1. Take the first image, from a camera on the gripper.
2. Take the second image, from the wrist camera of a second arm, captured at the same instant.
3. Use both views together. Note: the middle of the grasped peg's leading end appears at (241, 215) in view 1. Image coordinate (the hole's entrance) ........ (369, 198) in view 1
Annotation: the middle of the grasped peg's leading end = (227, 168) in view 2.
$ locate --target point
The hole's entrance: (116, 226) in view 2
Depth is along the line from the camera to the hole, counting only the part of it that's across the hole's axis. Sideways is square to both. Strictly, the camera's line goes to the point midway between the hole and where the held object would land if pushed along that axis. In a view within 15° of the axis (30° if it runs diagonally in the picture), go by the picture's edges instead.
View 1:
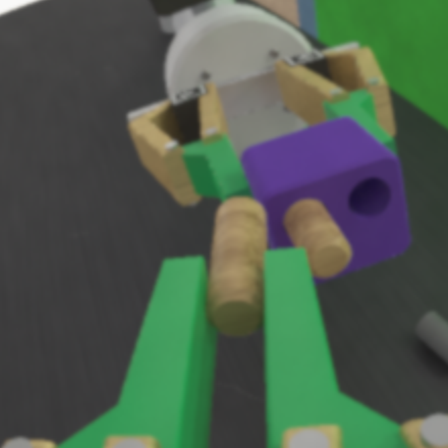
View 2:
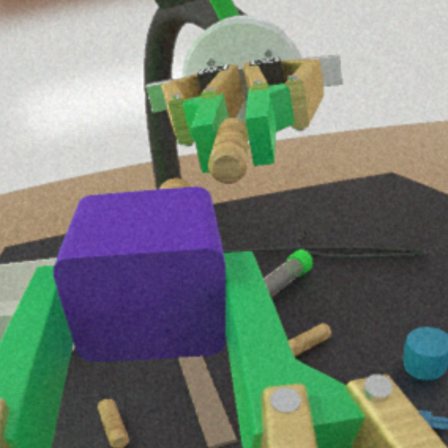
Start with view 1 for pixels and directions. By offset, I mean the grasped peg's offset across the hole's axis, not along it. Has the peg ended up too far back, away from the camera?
No
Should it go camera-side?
No.
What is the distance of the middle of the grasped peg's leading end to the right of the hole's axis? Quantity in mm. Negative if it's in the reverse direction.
-28.2
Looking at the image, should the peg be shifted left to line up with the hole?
No
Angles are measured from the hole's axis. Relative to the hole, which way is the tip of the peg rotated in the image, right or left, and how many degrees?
Right, 11 degrees
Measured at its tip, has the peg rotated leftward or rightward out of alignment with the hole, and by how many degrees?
Rightward, 11°
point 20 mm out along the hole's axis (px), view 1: (402, 237)
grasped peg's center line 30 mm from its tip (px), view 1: (237, 299)
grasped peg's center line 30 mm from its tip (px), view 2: (233, 135)
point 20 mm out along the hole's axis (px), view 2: (122, 195)
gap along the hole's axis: 7.8 mm
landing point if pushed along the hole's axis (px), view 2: (230, 179)
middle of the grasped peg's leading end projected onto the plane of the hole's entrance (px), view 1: (236, 200)
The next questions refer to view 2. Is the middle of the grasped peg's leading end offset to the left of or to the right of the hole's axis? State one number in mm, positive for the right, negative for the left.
31.7
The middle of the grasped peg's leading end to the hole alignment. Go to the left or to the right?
left
